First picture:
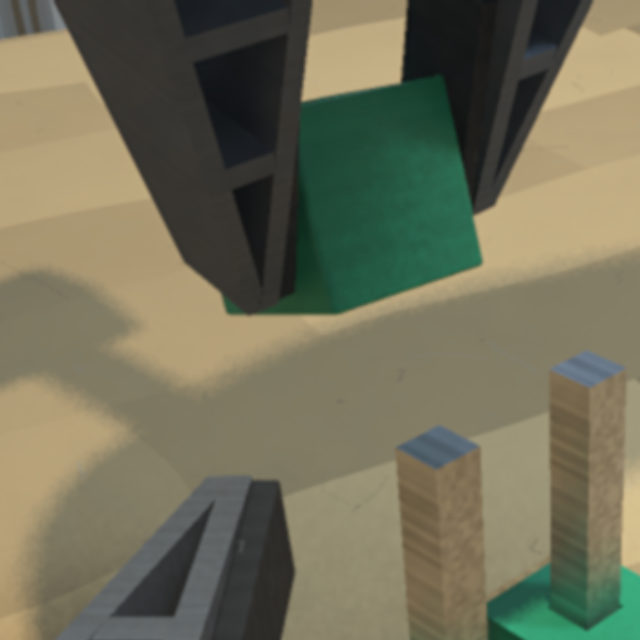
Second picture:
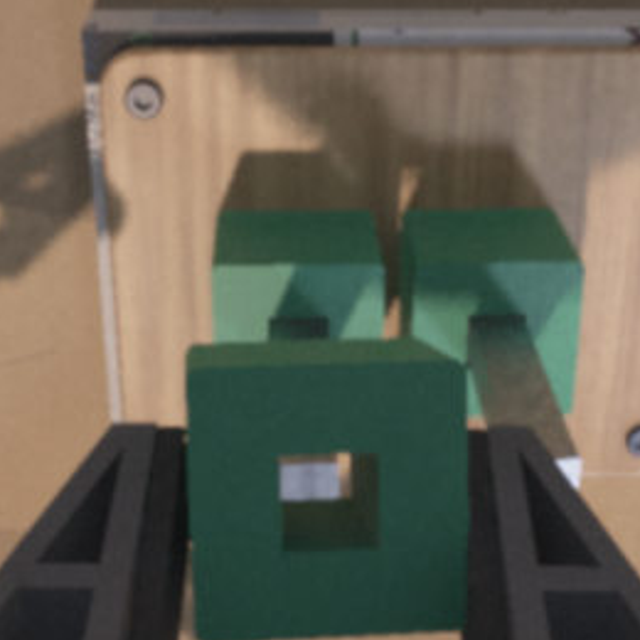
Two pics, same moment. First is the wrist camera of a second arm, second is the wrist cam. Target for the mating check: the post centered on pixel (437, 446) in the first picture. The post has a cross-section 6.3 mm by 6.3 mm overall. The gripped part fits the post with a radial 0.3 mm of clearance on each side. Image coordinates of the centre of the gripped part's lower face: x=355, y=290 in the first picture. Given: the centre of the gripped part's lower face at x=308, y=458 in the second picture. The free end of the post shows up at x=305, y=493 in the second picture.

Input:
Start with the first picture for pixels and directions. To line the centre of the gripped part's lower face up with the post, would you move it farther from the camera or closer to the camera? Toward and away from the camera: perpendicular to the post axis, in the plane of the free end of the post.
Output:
closer

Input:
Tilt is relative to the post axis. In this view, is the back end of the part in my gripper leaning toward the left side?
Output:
Yes

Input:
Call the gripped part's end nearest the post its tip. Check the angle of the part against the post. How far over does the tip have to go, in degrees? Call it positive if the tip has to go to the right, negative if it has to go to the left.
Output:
-9°

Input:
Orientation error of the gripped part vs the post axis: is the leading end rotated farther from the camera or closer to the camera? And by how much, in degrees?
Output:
closer, 17 deg

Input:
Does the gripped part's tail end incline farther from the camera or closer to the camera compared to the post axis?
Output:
farther
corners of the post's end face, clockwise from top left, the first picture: x=395, y=447, x=439, y=424, x=480, y=446, x=436, y=469
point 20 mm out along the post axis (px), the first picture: x=428, y=272
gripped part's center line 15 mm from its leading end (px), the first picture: x=319, y=144
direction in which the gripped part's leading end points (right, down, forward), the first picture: [0.19, 0.93, 0.31]
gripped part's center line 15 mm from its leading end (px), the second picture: x=324, y=491
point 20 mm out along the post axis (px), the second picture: x=311, y=612
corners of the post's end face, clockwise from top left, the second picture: x=272, y=465, x=338, y=463, x=338, y=520, x=273, y=521
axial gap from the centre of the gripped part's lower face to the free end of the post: 14.1 mm
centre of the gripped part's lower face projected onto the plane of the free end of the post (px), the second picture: x=304, y=384
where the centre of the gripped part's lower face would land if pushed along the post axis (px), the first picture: x=365, y=408

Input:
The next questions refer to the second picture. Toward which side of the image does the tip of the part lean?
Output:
Left
